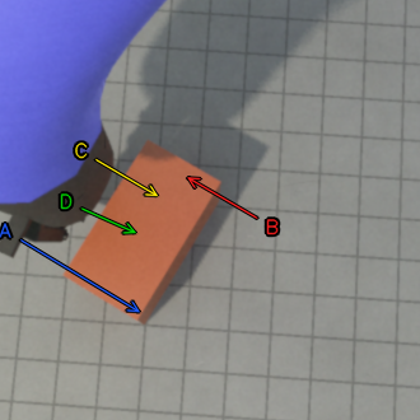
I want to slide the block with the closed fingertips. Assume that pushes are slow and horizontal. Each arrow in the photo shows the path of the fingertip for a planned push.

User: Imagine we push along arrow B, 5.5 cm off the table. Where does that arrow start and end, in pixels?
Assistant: From (256, 217) to (188, 178)

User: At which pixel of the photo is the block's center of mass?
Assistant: (146, 235)

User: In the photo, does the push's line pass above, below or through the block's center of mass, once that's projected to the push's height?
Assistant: Above it

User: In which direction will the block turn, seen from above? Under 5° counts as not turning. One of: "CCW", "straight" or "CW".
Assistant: CCW
